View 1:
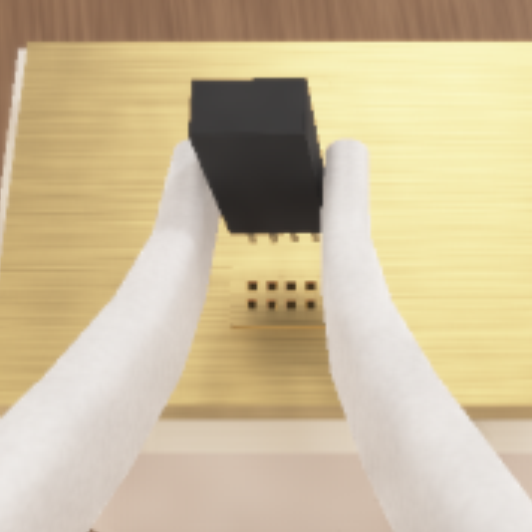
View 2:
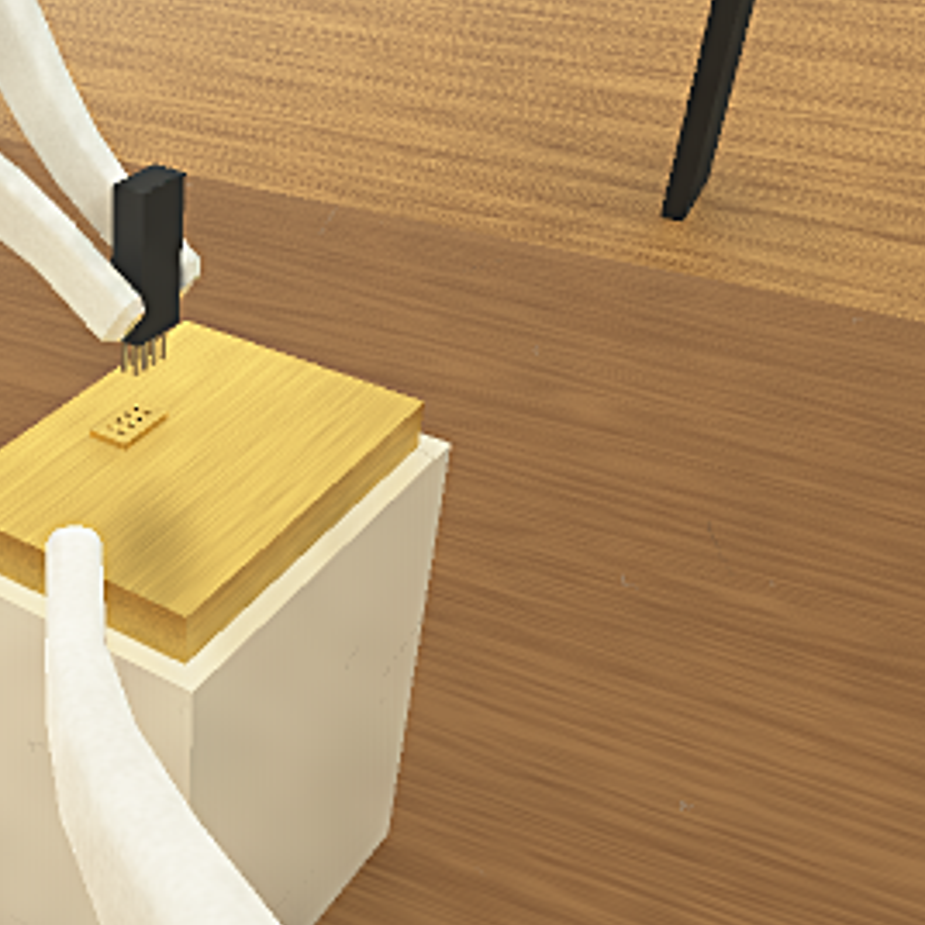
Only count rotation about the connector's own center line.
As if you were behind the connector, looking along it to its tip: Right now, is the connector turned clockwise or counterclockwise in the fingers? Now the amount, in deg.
0°

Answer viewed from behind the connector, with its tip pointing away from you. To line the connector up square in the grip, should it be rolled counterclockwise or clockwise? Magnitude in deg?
0°

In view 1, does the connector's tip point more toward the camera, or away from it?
away

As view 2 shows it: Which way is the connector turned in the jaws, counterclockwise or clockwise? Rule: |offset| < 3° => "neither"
neither
